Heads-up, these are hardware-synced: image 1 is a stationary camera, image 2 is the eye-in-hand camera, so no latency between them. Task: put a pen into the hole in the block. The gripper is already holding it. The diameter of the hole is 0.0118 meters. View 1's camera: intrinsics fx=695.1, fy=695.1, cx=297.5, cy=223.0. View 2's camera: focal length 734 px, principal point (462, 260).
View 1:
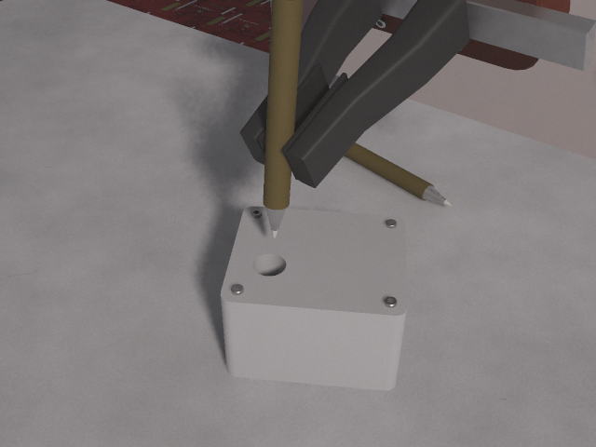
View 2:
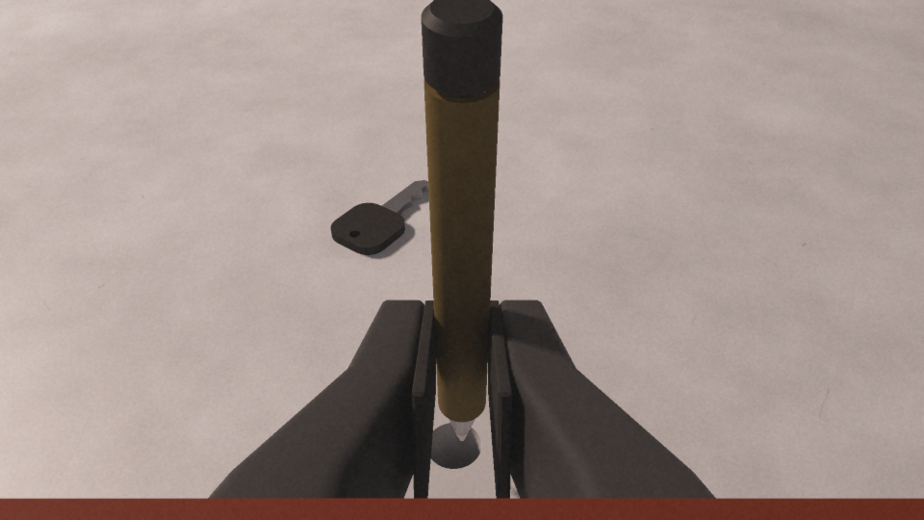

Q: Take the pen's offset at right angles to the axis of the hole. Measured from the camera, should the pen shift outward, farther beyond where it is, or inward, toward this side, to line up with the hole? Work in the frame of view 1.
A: Inward
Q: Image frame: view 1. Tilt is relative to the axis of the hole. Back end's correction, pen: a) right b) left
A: b
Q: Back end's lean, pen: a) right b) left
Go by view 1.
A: a
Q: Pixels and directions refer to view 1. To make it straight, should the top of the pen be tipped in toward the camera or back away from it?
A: It should be tipped 5.2 degrees in toward the camera.
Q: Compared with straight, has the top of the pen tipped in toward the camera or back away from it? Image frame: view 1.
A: It has tipped 5.2 degrees back away from the camera.
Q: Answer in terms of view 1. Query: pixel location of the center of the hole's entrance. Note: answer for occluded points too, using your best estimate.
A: (269, 264)
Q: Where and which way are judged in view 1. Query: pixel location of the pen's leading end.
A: (274, 237)
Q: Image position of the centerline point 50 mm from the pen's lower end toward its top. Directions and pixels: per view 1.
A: (281, 104)
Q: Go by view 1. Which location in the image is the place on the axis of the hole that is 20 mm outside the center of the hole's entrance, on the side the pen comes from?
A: (268, 220)
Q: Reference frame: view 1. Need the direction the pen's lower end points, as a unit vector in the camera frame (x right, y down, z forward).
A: [-0.06, 0.83, 0.55]
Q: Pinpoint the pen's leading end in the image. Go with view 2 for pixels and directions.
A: (462, 439)
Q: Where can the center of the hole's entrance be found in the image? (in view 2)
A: (454, 445)
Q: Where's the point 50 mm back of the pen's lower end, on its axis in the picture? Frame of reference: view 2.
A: (462, 272)
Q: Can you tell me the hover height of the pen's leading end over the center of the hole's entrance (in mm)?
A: 8.7 mm
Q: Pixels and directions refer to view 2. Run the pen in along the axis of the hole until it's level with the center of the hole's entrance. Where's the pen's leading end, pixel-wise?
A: (462, 464)
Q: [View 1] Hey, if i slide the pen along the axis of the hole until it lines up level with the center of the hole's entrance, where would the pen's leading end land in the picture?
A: (274, 255)
